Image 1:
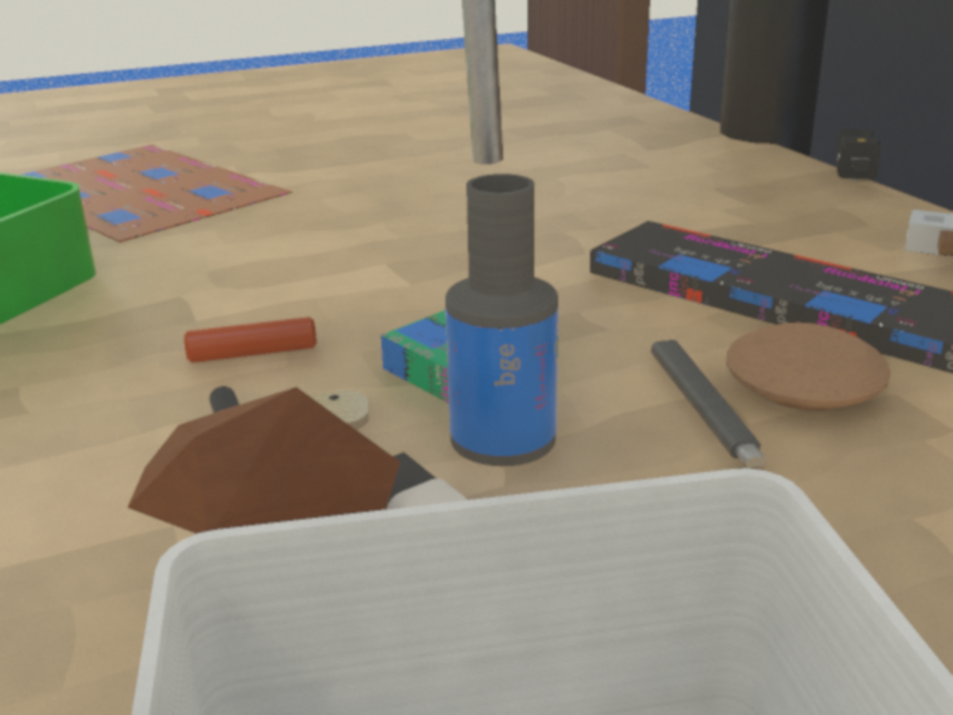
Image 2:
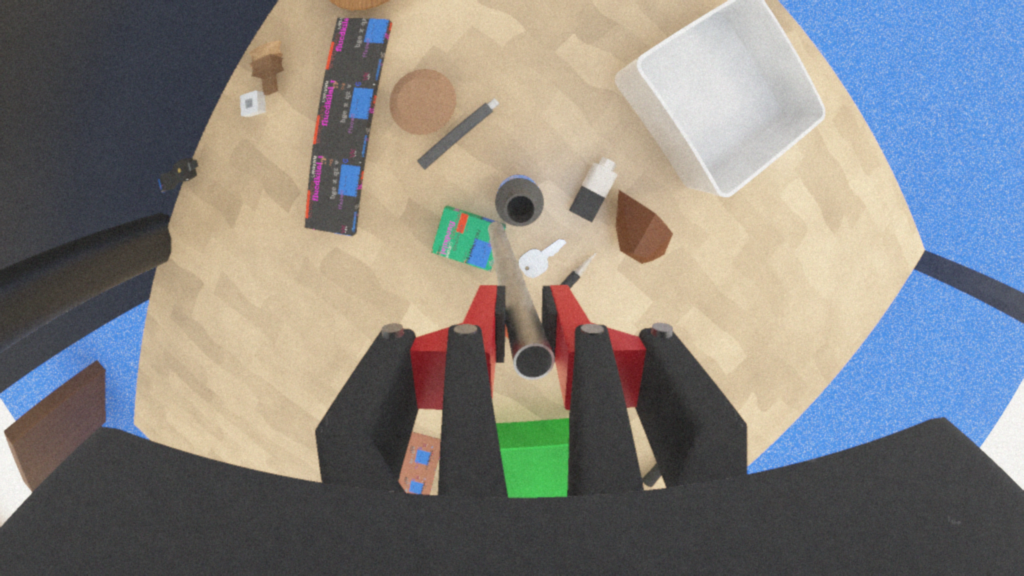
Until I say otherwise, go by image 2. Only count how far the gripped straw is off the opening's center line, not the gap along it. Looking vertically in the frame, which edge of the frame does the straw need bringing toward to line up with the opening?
The top edge
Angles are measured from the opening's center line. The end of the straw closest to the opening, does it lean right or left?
It leans left.
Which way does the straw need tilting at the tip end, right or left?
Right
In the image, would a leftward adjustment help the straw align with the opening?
No
